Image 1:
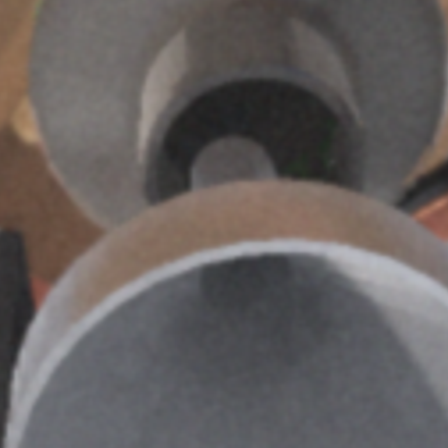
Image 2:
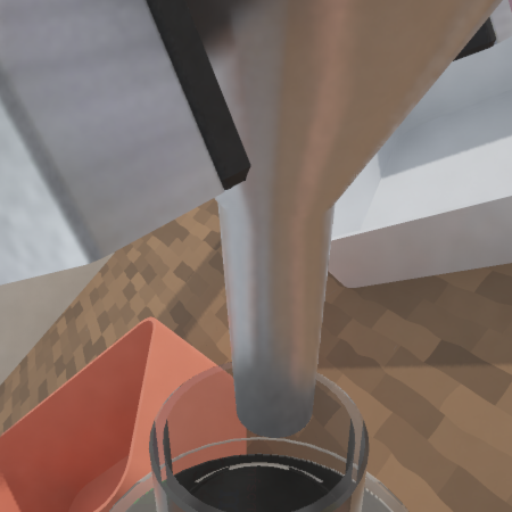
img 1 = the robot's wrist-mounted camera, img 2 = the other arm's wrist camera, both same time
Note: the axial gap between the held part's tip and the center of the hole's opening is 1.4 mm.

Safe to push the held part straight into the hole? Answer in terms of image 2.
Yes. It's lined up and straight, so slide it straight in.
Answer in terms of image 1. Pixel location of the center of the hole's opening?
(255, 172)
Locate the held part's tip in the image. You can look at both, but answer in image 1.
(232, 175)
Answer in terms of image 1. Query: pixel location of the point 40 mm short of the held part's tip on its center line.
(260, 382)
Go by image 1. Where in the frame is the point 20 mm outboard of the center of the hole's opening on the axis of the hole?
(268, 261)
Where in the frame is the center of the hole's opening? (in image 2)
(259, 430)
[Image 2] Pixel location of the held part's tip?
(274, 407)
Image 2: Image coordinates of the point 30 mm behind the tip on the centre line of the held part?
(277, 118)
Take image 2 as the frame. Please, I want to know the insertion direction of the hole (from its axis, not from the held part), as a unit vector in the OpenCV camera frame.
[0.00, 0.87, 0.49]
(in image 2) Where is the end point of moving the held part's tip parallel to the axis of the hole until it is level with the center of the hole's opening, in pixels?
(274, 417)
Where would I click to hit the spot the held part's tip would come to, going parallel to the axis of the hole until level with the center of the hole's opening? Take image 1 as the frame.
(232, 170)
